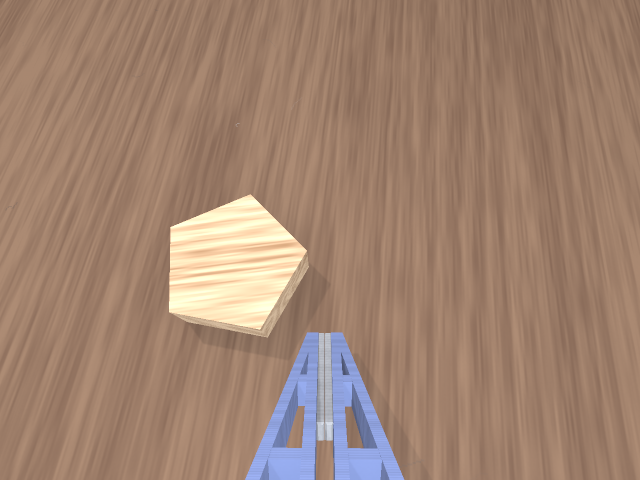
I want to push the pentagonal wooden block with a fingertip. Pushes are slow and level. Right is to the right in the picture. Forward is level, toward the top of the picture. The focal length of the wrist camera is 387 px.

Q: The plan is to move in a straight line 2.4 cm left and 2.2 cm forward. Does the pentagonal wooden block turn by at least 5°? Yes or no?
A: No

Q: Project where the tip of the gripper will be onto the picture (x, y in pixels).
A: [263, 282]

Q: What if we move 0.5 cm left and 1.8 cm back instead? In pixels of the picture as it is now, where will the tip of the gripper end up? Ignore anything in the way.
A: [310, 394]
